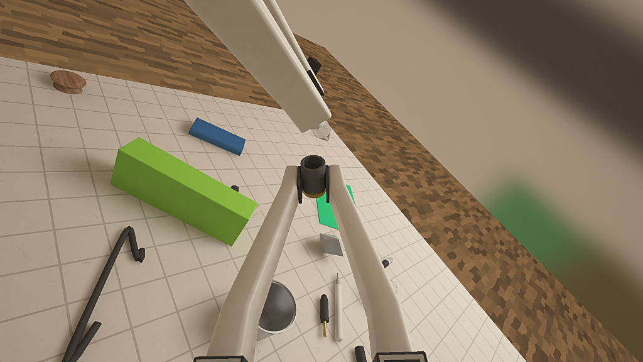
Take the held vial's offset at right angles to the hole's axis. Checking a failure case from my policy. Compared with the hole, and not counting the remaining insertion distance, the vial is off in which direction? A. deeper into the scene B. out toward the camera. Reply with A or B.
A

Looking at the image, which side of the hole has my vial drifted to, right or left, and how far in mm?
Right, 9 mm

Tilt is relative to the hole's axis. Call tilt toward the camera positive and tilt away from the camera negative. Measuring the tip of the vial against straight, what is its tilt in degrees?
-21.3°

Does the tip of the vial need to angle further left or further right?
Further left

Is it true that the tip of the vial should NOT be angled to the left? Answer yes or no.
no

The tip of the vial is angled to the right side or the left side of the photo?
It is angled to the right side.
